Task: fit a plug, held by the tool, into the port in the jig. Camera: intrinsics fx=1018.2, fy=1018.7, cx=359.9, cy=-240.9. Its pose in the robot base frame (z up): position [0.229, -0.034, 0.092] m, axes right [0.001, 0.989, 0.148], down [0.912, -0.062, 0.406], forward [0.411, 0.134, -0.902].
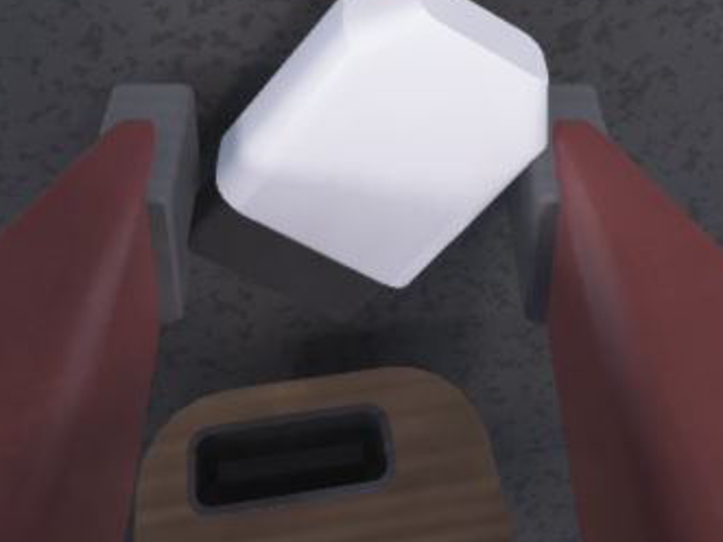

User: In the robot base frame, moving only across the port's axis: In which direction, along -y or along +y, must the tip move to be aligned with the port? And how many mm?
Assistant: 1.2 mm +y
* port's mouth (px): (291, 457)
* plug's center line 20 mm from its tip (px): (373, 145)
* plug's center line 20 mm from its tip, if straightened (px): (261, 120)
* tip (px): (268, 260)
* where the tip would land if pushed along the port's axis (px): (277, 415)
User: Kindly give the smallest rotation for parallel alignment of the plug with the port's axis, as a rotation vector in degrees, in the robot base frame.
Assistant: [0, -5, 35]
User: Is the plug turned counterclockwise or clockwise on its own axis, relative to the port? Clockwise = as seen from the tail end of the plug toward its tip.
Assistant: clockwise
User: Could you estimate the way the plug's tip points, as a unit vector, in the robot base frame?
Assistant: [0.82, -0.57, -0.08]
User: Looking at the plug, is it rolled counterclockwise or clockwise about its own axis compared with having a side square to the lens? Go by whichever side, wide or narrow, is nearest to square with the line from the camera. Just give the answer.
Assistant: counterclockwise
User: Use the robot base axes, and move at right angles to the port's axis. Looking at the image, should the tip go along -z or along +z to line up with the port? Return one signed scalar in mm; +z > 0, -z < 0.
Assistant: +5.2
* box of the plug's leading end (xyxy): [180, 193, 348, 328]
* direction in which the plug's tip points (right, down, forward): [-0.57, 0.75, 0.33]
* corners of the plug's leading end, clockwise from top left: (191, 193), (348, 270), (347, 328), (180, 248)
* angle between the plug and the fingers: 91 deg
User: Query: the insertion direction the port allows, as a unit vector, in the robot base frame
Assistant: [1.00, 0.00, 0.00]
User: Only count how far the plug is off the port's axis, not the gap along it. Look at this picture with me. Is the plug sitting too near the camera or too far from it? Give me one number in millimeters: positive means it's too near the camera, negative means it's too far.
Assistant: -5.1 mm
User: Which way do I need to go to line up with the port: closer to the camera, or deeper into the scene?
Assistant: Closer to the camera.
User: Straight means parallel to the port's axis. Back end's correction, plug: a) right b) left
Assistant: b
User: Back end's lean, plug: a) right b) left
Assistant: a
